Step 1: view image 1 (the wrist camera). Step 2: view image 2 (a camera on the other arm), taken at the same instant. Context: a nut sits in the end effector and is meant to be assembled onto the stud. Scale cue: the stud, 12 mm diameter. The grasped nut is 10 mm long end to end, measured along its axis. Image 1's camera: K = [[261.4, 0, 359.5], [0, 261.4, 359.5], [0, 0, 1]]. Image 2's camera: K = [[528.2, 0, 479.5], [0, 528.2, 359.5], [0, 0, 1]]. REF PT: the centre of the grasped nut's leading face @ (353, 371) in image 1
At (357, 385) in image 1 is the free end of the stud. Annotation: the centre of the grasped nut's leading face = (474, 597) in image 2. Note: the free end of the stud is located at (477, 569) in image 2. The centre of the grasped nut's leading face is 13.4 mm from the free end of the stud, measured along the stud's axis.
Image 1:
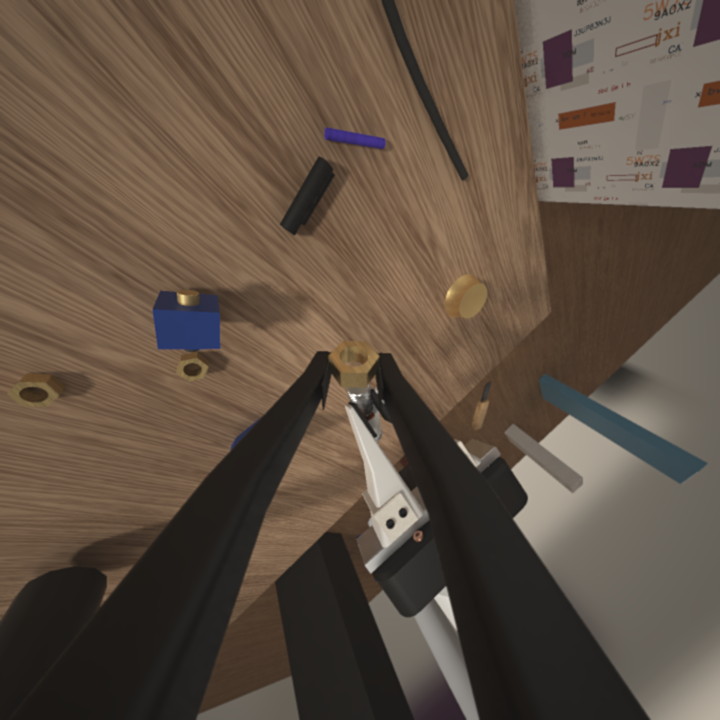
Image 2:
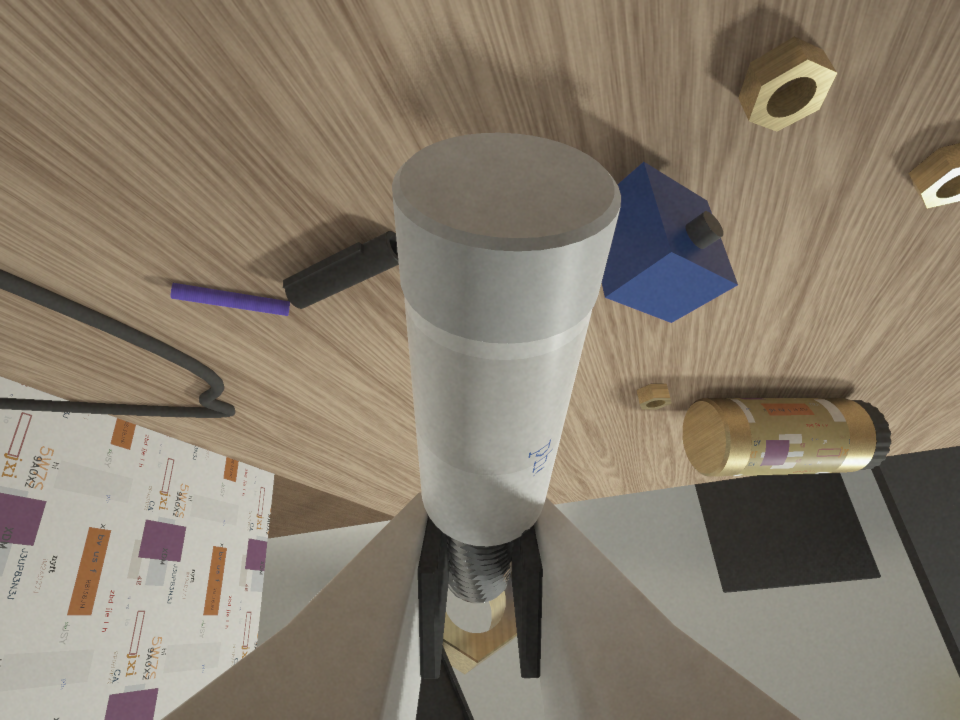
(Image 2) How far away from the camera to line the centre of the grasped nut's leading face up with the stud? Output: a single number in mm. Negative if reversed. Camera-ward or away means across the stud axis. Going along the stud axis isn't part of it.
0
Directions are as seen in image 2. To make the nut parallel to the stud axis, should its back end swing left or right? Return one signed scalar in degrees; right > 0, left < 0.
12.7
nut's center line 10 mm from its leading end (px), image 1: (354, 356)
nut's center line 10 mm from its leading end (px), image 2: (462, 612)
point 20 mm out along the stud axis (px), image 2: (474, 610)
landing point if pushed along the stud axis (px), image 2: (476, 569)
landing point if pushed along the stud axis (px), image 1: (357, 385)
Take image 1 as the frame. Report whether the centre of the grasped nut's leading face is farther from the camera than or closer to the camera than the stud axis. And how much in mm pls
0 mm
